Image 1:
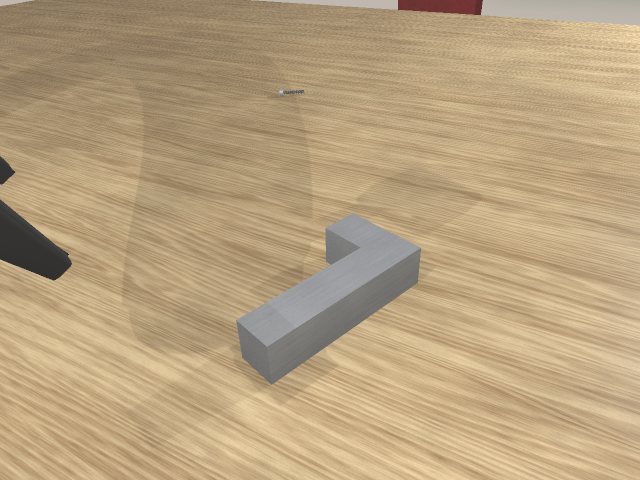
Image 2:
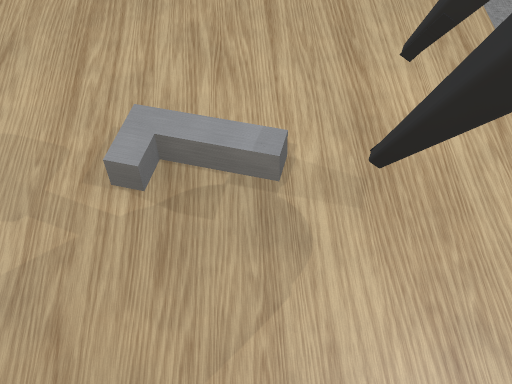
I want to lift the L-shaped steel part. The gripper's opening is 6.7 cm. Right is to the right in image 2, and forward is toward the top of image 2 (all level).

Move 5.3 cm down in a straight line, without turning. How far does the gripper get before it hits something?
All the way
